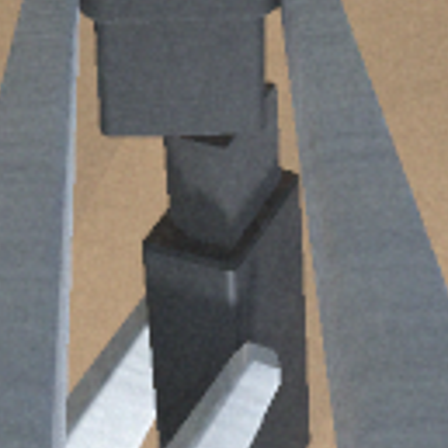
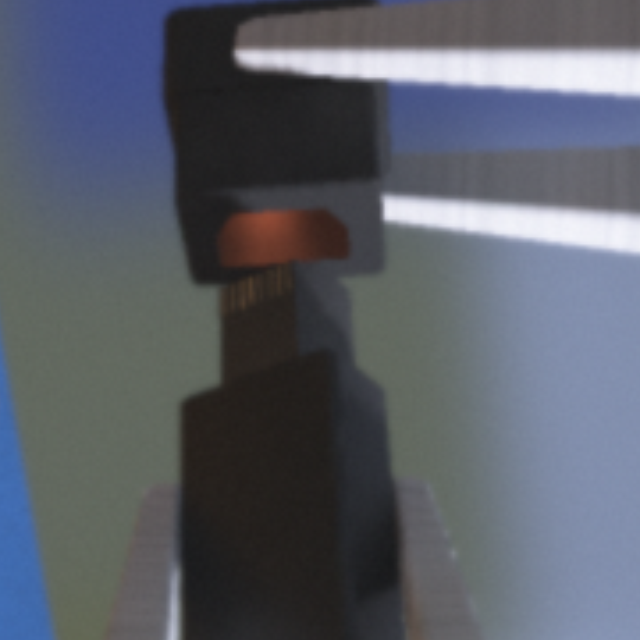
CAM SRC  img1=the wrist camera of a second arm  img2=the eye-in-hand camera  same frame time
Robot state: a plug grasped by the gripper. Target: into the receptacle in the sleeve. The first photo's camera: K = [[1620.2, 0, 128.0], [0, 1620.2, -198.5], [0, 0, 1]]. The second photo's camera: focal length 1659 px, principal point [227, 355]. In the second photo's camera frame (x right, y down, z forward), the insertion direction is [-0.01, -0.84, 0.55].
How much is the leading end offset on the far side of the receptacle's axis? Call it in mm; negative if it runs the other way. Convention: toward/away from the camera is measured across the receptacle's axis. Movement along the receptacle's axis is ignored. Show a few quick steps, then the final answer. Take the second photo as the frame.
The second photo: leading end at [276, 290], receptacle at [282, 237]
The first photo: leading end at [216, 105], receptacle at [180, 79]
Let g be the gap along the axis, d the offset away from the second photo's camera, and s the offset to the right in the second photo
s ≈ -0.9 mm
In the second photo it looks 5.9 mm out along the axis: 0.8 g + 0.6 d = 5.9
In the first photo it looks 4.0 mm across the axis (right is positive): 1.0 d + 0.07 s = 4.0
Solving: g = 4.3 mm, d = 4.1 mm
Answer: +4.1
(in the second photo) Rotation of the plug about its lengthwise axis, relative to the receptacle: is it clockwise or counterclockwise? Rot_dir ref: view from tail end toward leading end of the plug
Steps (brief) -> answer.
Across its leading end, its midline runs from [224, 309] to [330, 270]
Matched to the receptacle, that would run from [214, 295] to [338, 285]
So it's rolled about 27° counterclockwise
Answer: counterclockwise
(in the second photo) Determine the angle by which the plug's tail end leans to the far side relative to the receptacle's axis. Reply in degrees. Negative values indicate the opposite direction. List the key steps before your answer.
Leading end at [276, 290]
30 mm back along its center line: [287, 531]
If it were straight, that would be at [283, 527]
The difference has a component of 4.5 px to the far side
At about 4.41 px/mm, that's 4.5 / 4.41 = 1.0 mm
Its tail end leans asin(1.0 / 30) = 2° that way, so its leading end points to the near side
Answer: +2
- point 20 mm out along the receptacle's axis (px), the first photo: [184, 226]
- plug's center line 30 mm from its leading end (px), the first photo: [229, 319]
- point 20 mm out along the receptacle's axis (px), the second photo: [287, 388]
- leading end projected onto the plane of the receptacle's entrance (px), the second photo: [275, 259]
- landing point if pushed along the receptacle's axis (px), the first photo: [215, 72]
